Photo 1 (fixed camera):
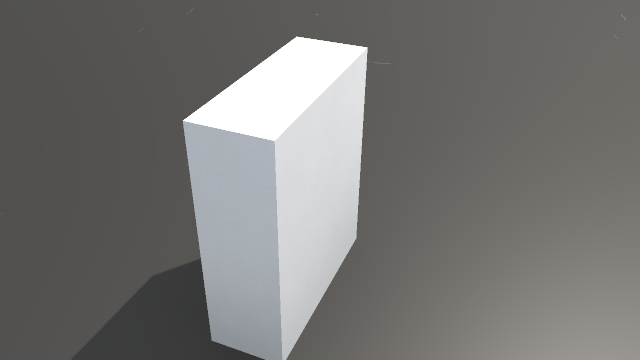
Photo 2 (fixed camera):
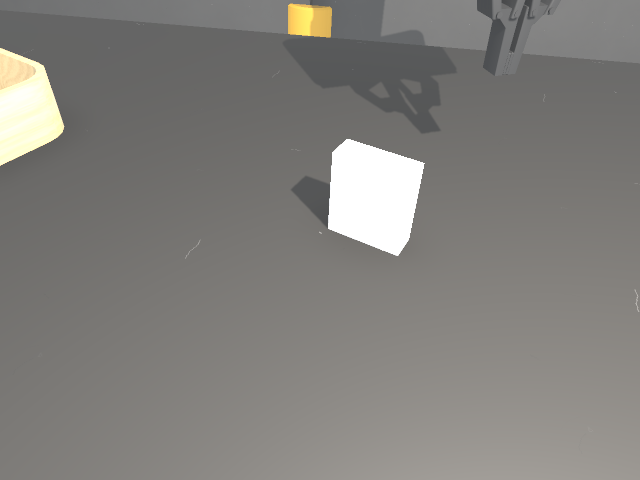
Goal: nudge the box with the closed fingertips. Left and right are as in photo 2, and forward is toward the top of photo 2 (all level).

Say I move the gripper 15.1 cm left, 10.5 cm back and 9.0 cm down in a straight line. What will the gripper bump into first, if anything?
The box
